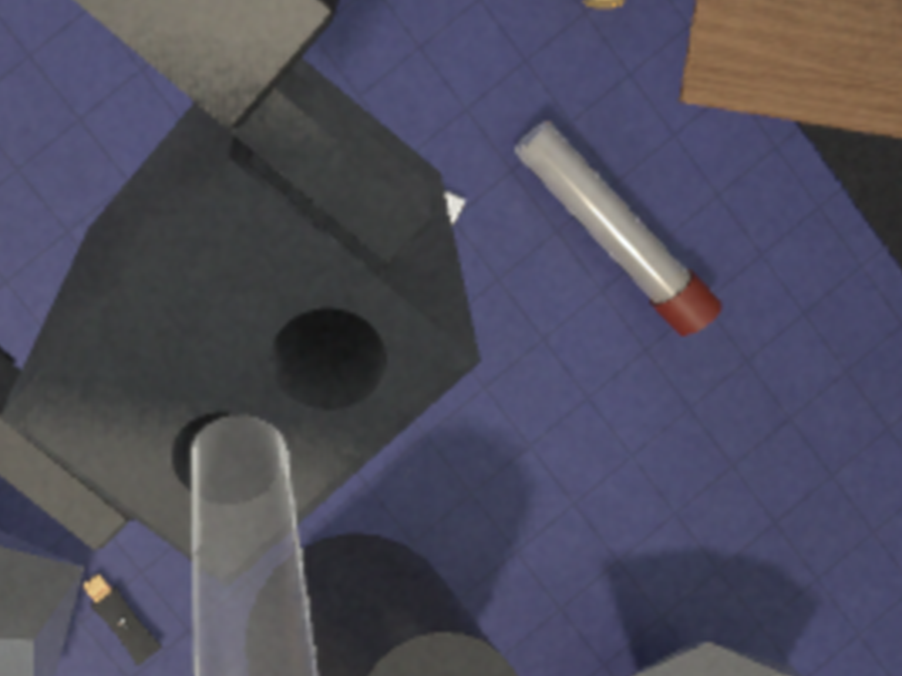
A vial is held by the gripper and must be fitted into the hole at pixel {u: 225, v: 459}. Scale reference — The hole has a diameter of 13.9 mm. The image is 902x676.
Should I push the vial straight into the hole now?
Not yet. Tilt the vial's tail end 6° left, pivoting on its tip. Shift the vial 0.15 cm left and 0.78 cm away from the camera. Then push it straight in.
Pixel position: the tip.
(238, 451)
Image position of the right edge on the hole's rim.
(279, 467)
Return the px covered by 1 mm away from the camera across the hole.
6.6
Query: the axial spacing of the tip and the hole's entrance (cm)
1.05 cm
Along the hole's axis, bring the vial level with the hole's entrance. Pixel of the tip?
(244, 408)
